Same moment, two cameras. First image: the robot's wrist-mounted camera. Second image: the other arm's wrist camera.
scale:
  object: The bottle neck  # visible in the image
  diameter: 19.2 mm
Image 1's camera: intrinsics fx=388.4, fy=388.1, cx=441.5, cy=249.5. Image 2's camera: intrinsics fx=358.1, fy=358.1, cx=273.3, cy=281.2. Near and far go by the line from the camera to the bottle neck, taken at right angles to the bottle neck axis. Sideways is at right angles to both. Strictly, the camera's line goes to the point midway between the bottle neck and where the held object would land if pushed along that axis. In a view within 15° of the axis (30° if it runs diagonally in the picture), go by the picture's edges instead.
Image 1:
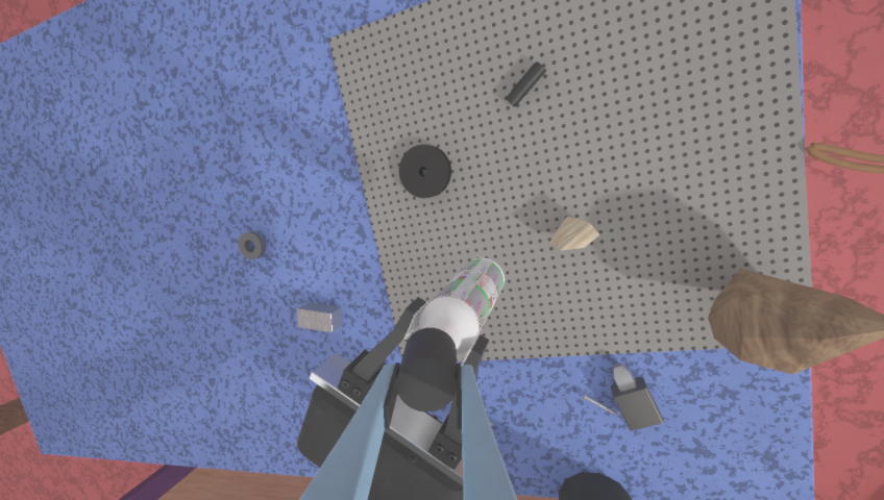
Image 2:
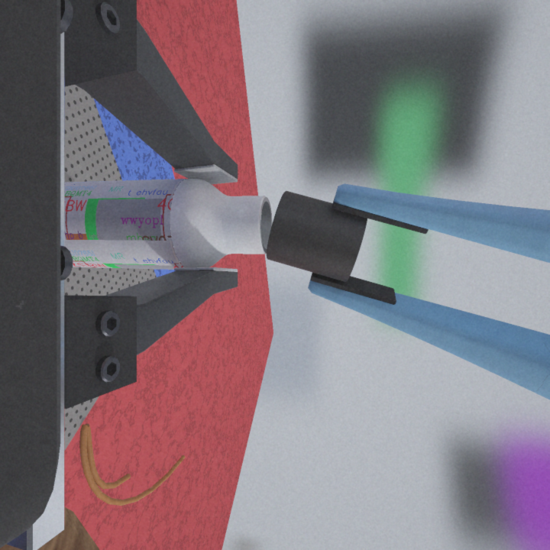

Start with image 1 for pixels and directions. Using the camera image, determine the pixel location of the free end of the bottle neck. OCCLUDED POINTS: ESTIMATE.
(432, 347)

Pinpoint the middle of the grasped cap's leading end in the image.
(430, 351)

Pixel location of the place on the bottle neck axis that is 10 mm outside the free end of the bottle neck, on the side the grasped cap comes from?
(425, 358)

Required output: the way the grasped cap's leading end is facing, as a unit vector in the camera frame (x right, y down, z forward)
[0.03, -0.24, 0.97]

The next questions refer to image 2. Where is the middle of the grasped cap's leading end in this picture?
(276, 225)

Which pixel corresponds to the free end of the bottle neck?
(266, 225)

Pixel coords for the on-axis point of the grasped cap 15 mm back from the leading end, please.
(320, 237)

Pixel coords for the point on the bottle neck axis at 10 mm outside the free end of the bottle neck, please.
(296, 225)

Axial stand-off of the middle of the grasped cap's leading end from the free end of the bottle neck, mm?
3.4 mm

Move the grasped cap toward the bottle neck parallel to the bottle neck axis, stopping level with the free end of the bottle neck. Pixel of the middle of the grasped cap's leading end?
(266, 225)

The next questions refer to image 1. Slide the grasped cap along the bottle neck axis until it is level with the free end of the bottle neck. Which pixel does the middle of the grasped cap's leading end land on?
(433, 347)

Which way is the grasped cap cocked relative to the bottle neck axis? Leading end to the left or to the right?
Left

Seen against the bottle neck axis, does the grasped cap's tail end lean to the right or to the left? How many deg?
14° right

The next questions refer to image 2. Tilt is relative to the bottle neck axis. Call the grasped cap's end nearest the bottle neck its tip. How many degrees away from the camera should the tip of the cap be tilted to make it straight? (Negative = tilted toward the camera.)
4°

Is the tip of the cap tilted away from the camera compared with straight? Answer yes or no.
no
